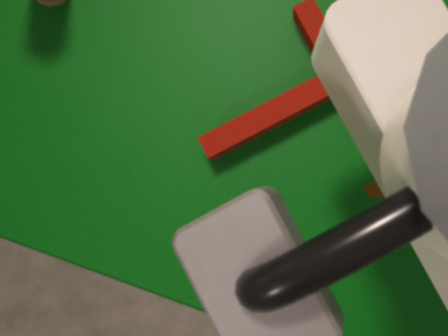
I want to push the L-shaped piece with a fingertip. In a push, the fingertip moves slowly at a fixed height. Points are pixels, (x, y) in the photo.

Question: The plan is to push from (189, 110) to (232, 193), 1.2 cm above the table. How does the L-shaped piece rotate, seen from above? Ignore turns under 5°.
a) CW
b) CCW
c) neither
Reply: b

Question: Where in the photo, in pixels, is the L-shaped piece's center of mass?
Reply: (291, 88)
